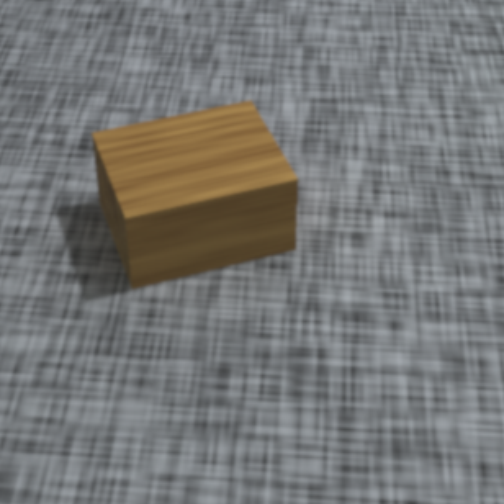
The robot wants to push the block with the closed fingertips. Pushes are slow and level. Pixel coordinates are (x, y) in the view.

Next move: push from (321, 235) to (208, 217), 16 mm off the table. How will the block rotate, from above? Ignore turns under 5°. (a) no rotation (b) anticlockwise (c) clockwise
a
